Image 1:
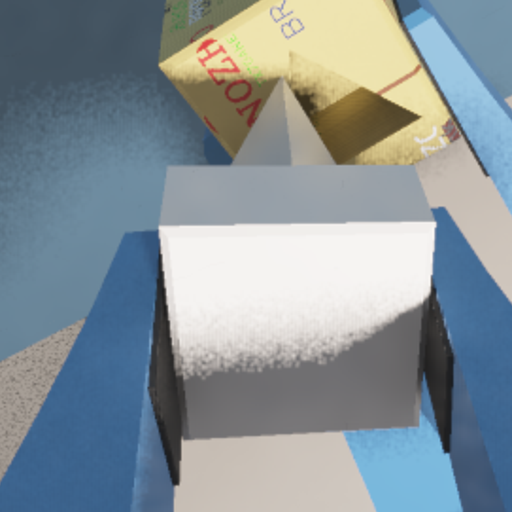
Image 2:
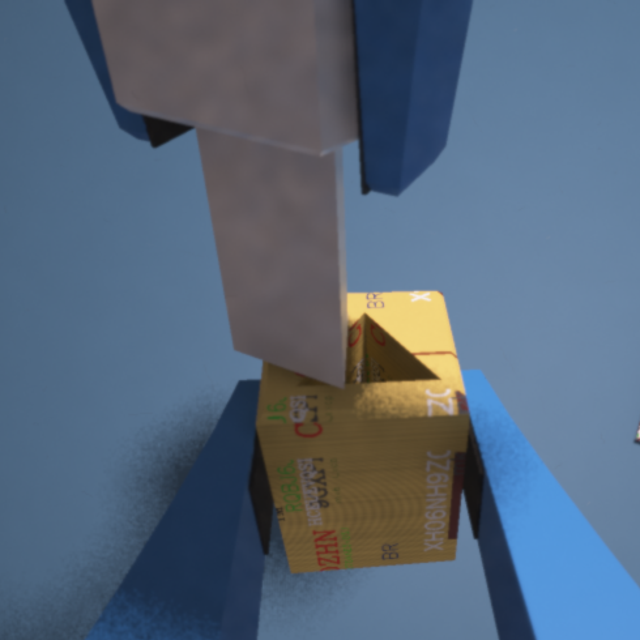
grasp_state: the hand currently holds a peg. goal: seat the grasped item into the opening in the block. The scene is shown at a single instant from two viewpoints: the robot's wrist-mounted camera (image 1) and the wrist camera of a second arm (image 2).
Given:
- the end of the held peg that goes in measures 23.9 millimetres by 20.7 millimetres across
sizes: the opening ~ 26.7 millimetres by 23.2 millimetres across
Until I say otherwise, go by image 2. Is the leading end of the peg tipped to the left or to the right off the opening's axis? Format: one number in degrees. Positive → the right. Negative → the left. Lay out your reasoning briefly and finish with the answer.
Leading end at (309, 351)
50 mm back along its center line: (283, 34)
If it were straight, that would be at (266, 40)
The difference has a component of 16.4 px to the right
At about 7.67 px/mm, that's 16.4 / 7.67 = 2.1 mm
Its rear end leans asin(2.1 / 50) = 2° that way, so its leading end points to the left
Answer: -2

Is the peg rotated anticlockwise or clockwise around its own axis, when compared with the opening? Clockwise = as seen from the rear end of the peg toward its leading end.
clockwise

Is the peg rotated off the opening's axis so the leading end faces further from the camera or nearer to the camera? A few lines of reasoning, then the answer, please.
Leading end at (309, 351)
50 mm back along its center line: (283, 34)
If it were straight, that would be at (266, 40)
The difference has a component of 7.7 px further from the camera
At about 2.04 px/mm, that's 7.7 / 2.04 = 3.8 mm
Its rear end leans asin(3.8 / 50) = 4° that way, so its leading end points nearer to the camera
Answer: nearer

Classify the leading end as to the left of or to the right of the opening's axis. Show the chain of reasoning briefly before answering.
Leading end at (309, 351), opening at (368, 357)
Gap along the axis ≈ 1.3 mm
Pushed straight in, it lands at (309, 357)
Its miss has a component of 57.9 px to the left
Scale that way ≈ 5.29 px/mm
Offset = 57.9 / 5.29 = 10.9 mm
Answer: left
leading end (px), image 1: (283, 152)
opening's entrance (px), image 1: (337, 120)
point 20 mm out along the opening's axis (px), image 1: (349, 177)
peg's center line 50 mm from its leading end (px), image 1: (298, 302)
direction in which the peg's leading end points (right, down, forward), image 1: [-0.17, -0.58, 0.80]
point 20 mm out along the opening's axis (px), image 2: (363, 261)
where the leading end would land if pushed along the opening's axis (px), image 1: (283, 148)

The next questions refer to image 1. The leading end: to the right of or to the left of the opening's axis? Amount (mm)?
left, 10.3 mm
